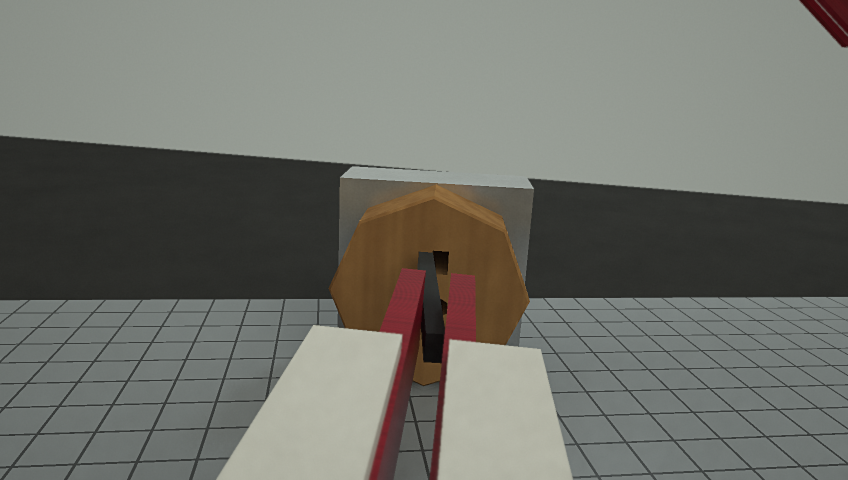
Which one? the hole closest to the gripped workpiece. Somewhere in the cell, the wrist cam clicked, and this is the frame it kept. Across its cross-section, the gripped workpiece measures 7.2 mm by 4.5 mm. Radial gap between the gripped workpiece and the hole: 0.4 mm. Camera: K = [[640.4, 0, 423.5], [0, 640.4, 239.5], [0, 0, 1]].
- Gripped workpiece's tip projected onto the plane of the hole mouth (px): (425, 261)
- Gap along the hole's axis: 2.0 mm
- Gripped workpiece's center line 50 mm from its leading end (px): (432, 325)

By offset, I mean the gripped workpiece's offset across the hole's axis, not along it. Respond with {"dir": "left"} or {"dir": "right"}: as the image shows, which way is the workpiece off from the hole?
{"dir": "left"}

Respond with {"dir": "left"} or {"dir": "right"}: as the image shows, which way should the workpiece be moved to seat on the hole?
{"dir": "right"}
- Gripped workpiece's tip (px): (424, 262)
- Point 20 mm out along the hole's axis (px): (438, 282)
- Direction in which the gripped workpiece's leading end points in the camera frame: [-0.03, -0.27, 0.96]

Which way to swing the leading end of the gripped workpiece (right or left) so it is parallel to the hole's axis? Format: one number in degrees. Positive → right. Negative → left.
5

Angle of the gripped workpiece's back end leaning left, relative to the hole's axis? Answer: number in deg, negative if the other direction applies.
-5
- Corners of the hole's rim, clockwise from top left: (432, 250), (448, 251), (447, 275), (431, 274)
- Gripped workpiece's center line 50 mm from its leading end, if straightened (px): (414, 321)
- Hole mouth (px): (440, 262)

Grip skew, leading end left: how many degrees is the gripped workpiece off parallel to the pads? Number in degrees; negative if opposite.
6

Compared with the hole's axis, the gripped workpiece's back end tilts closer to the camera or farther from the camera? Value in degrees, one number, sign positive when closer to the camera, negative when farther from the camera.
0
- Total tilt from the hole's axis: 5°
